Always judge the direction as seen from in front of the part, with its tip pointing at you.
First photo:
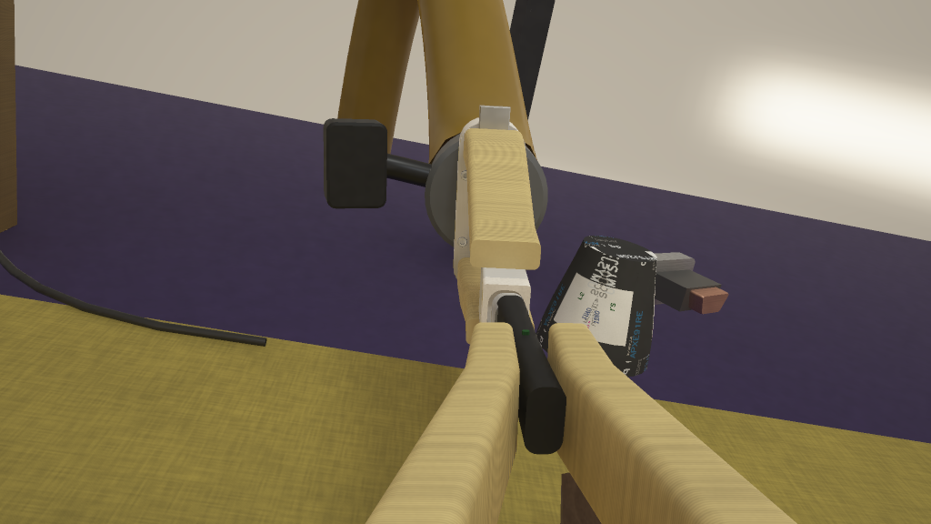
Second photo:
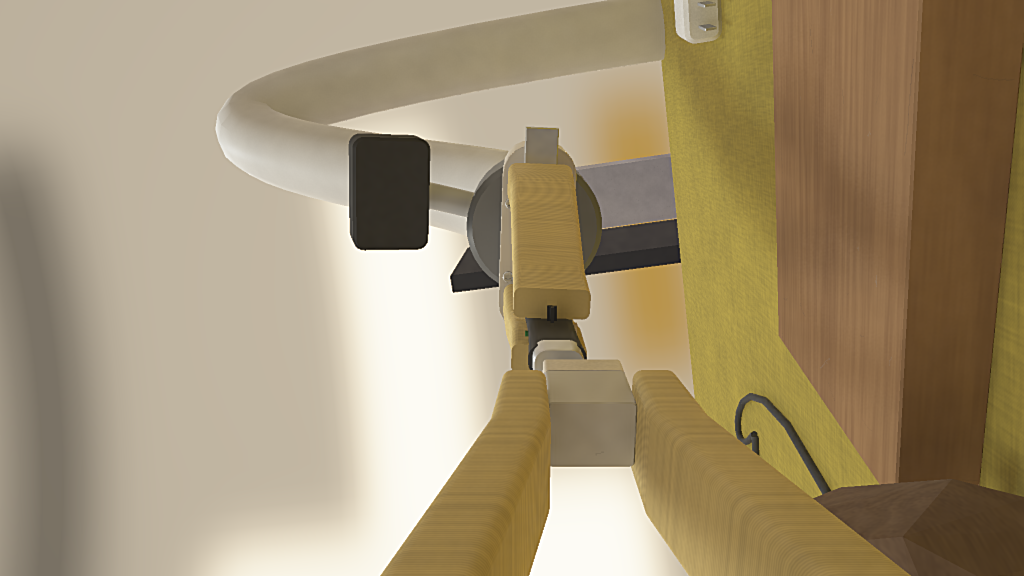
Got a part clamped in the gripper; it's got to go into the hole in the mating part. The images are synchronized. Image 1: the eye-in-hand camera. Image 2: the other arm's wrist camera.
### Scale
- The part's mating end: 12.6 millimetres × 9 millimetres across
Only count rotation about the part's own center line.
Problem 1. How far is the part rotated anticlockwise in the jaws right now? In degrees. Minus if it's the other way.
1.7

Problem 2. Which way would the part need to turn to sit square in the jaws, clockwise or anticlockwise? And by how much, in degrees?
clockwise, 1.7 degrees
